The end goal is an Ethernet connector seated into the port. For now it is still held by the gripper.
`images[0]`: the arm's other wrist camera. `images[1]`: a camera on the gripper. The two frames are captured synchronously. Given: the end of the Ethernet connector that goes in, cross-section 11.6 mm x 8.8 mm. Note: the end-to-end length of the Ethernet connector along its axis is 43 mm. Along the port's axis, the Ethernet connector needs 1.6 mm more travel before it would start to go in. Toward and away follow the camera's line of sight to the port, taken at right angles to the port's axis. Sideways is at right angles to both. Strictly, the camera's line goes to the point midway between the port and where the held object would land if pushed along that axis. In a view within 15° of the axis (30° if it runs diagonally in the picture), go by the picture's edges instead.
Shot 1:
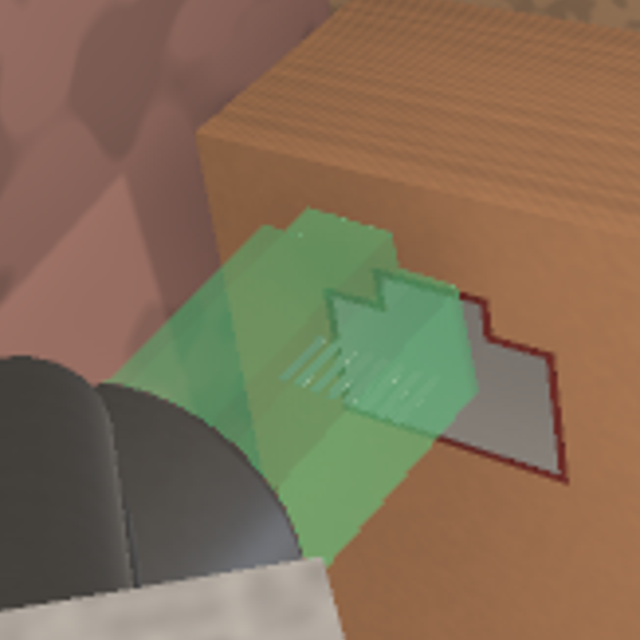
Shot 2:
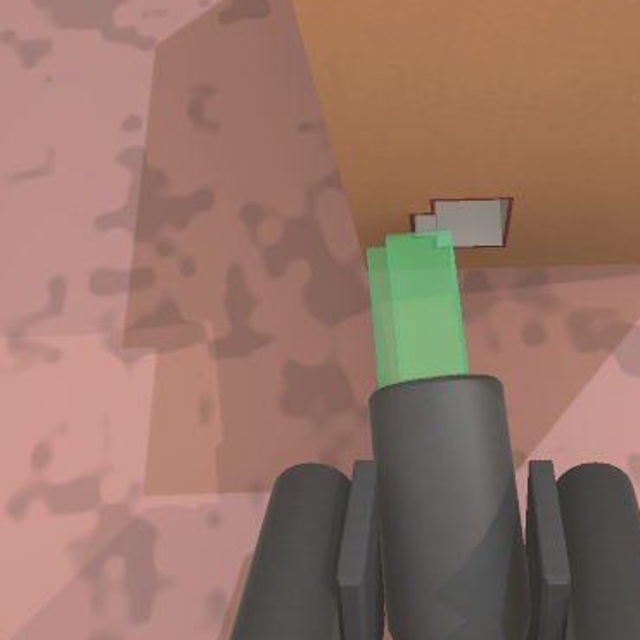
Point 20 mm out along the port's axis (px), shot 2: [478, 415]
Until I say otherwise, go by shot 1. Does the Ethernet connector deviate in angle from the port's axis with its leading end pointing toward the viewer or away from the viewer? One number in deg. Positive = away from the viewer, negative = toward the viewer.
-6
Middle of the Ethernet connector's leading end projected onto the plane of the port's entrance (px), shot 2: [419, 235]
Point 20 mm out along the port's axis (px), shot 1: [217, 636]
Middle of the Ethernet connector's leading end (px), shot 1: [371, 302]
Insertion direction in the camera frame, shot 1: [0.66, -0.47, 0.59]
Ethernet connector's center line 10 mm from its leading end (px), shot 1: [253, 428]
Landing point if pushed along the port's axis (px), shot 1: [388, 285]
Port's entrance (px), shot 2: [470, 224]
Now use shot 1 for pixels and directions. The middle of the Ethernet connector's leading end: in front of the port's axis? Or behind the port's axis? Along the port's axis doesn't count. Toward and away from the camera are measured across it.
In front
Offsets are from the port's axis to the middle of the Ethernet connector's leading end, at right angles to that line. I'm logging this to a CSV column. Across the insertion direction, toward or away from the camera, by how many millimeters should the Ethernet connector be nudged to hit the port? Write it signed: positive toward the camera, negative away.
-3
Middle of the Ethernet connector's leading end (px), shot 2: [420, 248]
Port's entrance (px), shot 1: [443, 383]
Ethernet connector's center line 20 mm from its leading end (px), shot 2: [440, 437]
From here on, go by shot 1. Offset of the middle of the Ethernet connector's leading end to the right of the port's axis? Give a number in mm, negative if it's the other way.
-5
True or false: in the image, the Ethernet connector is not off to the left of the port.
False
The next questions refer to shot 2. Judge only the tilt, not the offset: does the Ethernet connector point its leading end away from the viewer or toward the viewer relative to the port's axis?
Toward
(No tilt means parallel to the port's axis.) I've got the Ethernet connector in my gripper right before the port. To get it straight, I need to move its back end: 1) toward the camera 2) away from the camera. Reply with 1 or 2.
1
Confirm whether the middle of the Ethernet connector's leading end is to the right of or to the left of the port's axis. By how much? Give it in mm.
5 mm left
